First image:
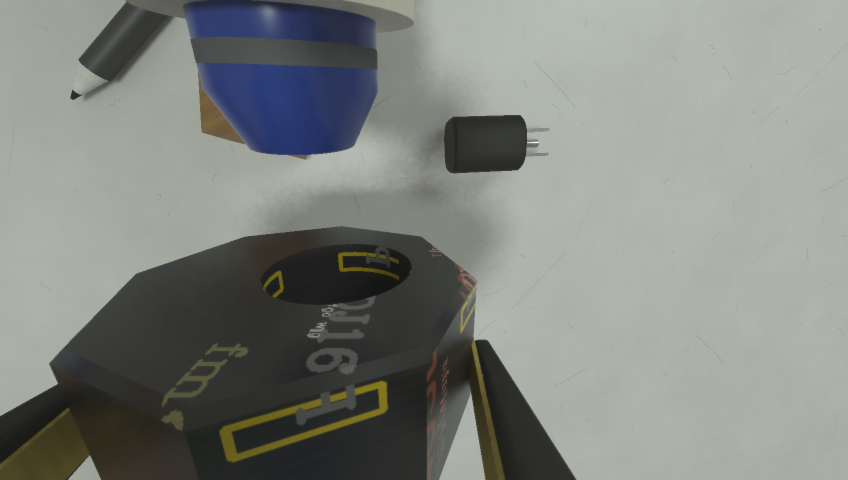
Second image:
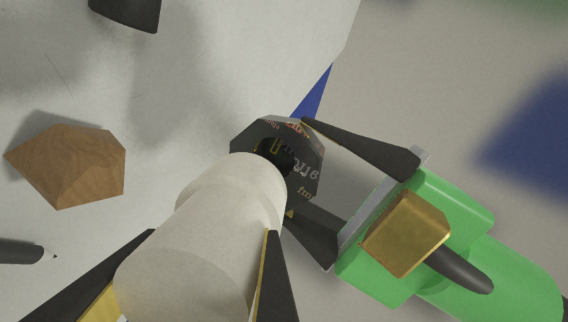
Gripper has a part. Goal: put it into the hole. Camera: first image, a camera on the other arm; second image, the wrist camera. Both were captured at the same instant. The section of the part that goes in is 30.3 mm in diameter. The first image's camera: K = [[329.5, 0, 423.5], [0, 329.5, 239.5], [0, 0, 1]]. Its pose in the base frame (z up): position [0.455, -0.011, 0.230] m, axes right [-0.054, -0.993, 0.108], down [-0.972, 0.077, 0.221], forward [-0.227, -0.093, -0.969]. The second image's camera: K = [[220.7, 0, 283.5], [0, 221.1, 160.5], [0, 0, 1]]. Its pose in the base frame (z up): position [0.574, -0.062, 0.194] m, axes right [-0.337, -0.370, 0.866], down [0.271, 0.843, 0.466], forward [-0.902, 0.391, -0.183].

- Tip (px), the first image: (304, 144)
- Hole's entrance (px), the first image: (339, 268)
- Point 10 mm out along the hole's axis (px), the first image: (335, 225)
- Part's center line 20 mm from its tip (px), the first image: (289, 27)
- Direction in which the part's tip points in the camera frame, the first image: [-0.03, 0.90, 0.44]
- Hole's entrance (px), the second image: (273, 159)
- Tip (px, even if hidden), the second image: (254, 176)
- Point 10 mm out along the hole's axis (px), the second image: (269, 163)
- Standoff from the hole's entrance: 26.4 mm
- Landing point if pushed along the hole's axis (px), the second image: (267, 163)
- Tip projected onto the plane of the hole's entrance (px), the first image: (317, 264)
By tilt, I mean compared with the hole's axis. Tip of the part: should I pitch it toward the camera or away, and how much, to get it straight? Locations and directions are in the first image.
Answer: Toward, 8°
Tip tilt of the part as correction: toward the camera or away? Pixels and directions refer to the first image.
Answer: As correction, the tip should be tilted 8° toward the camera.
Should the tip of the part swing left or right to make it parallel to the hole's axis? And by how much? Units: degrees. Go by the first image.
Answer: Left, 1°
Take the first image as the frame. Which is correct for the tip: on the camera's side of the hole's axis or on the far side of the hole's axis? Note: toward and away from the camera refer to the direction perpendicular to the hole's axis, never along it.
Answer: Far side
